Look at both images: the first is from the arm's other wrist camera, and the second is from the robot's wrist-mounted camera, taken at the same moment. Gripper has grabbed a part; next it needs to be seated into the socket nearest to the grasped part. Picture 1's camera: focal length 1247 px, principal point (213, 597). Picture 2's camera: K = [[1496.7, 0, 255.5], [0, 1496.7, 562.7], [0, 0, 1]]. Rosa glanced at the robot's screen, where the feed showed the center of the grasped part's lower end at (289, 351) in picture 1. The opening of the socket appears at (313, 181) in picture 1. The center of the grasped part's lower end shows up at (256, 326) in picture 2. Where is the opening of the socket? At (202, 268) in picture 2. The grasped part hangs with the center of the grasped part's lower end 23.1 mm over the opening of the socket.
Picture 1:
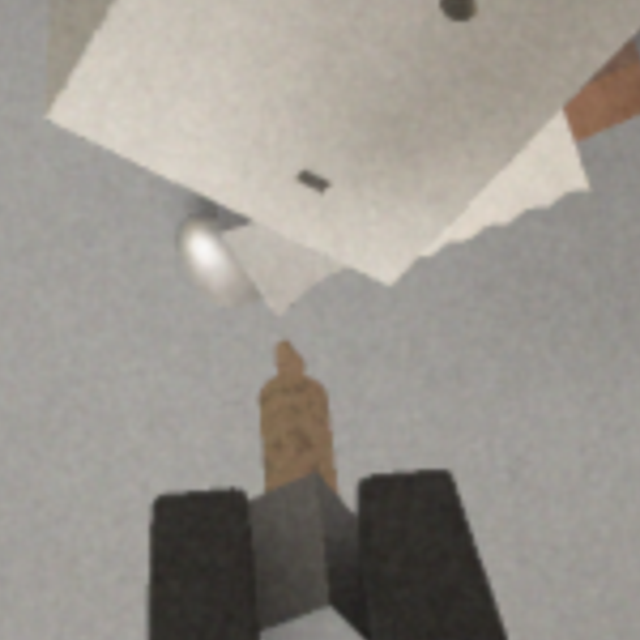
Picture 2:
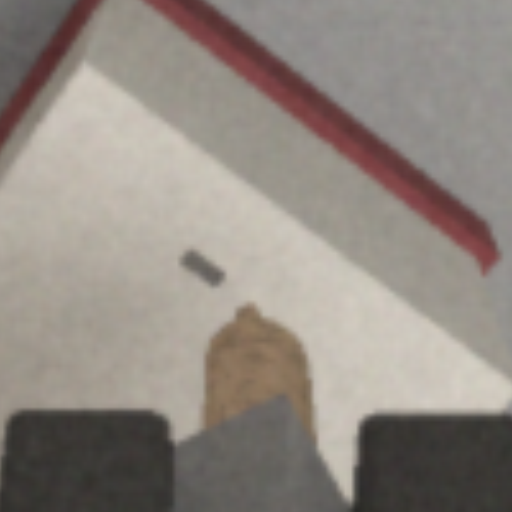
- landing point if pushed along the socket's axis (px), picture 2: (257, 224)
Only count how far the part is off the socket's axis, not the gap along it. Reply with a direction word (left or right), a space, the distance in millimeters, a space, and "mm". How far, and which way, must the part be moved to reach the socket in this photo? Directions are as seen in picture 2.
left 4.6 mm
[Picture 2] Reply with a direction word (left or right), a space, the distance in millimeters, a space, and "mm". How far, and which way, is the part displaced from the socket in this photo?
right 4.6 mm
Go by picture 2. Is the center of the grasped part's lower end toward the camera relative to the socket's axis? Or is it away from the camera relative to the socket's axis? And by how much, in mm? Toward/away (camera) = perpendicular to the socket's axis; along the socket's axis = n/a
toward, 4.4 mm
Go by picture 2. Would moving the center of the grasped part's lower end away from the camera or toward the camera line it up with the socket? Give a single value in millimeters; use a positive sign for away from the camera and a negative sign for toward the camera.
4.4
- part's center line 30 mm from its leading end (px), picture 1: (308, 568)
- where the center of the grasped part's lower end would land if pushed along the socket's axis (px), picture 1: (274, 213)
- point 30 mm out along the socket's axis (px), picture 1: (338, 366)
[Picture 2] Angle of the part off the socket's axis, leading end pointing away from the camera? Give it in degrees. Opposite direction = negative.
-2
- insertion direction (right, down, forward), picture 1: [-0.05, -0.83, 0.55]
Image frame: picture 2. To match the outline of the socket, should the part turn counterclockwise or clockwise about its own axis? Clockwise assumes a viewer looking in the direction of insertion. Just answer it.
counterclockwise
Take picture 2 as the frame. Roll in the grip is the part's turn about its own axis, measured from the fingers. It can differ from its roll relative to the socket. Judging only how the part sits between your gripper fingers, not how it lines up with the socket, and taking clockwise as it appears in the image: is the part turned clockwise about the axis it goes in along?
No
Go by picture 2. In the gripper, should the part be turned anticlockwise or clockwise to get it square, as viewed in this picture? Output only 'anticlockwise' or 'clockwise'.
clockwise
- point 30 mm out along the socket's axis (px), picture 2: (189, 415)
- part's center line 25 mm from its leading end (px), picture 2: (261, 495)
